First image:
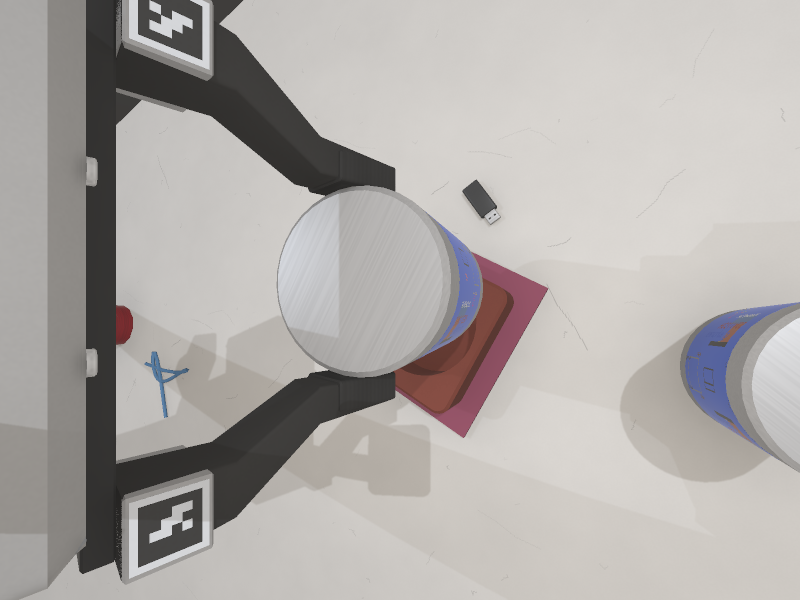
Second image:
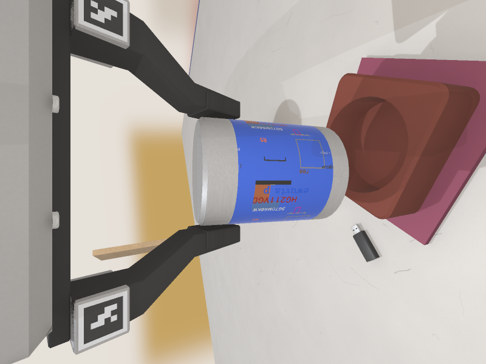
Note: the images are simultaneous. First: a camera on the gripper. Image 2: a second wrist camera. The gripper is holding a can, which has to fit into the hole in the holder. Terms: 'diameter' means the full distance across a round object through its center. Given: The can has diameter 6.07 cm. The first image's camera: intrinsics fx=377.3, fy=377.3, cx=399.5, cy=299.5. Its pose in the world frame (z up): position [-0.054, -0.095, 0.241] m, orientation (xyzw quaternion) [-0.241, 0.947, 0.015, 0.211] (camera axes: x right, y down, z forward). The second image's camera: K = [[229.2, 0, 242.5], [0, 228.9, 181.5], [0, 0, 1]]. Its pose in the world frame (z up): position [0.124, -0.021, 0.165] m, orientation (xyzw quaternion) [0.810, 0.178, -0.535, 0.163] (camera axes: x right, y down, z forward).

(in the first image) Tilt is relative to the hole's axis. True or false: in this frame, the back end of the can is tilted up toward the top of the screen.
False

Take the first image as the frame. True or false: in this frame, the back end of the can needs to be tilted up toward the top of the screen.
True

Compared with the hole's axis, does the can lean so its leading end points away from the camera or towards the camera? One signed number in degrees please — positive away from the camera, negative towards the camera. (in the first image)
5

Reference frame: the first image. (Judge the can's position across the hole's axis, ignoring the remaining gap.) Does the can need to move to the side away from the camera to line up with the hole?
Yes

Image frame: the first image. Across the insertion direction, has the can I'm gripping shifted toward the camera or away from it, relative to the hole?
It has shifted toward the camera.
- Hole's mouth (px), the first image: x=422, y=321
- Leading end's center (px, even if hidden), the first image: x=423, y=288
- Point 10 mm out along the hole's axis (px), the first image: x=416, y=320
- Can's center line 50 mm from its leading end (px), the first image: x=388, y=285
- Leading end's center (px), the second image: x=318, y=173
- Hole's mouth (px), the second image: x=359, y=146
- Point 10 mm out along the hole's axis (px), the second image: x=348, y=146
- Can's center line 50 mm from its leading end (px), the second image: x=247, y=172
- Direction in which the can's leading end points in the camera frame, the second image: [0.96, 0.00, 0.30]
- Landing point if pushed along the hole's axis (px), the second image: x=348, y=171
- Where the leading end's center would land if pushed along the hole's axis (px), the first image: x=440, y=293
